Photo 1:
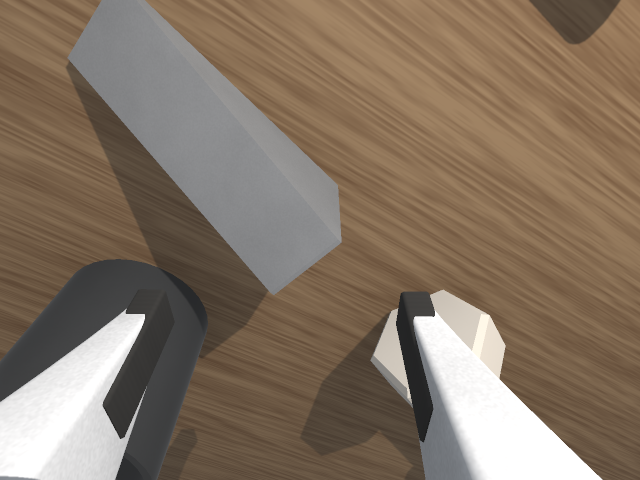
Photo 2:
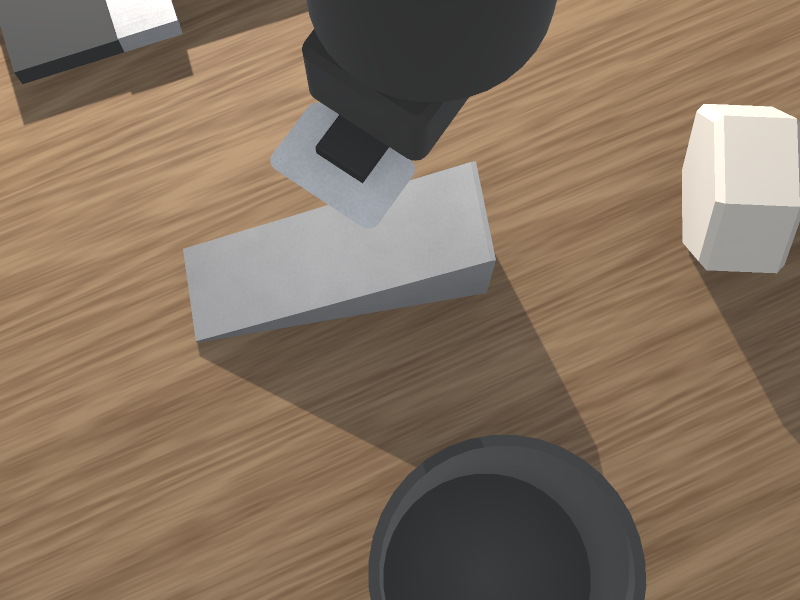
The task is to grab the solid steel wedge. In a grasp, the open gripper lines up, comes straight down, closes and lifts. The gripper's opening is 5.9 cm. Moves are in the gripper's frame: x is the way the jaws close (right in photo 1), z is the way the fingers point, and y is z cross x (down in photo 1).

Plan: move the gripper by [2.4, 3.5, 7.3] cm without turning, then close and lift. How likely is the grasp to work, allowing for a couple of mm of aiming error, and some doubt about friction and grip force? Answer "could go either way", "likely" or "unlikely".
unlikely

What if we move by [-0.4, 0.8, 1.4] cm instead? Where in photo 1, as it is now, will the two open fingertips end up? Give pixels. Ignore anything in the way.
[180, 294] and [375, 296]

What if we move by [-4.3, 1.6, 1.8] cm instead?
[67, 302] and [249, 303]

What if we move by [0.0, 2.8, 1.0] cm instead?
[200, 348] and [382, 350]

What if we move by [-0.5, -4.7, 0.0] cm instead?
[93, 128] and [399, 130]
